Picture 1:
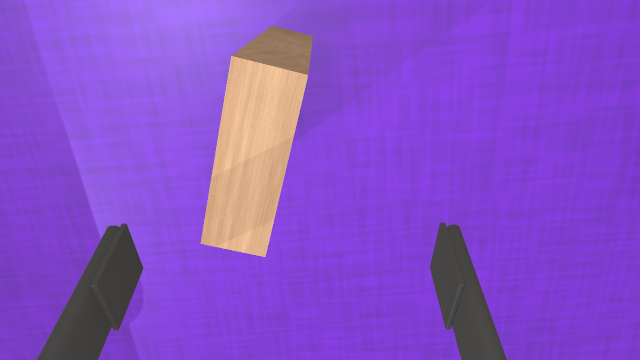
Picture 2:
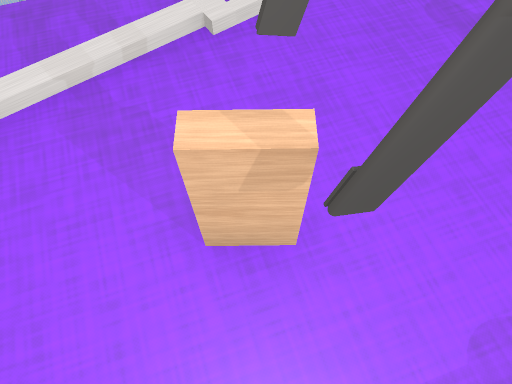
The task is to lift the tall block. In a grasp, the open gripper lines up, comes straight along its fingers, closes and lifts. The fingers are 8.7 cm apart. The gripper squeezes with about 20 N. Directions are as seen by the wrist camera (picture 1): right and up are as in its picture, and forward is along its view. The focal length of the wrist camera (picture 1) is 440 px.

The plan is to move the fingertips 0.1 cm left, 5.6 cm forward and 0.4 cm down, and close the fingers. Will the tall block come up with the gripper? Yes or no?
No

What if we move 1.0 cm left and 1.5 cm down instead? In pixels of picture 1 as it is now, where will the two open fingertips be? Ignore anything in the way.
[103, 296] and [401, 295]

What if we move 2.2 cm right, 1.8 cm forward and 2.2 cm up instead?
[224, 172] and [487, 172]

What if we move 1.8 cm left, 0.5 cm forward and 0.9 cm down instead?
[81, 273] and [369, 272]

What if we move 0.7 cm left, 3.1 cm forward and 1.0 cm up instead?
[153, 206] and [393, 206]
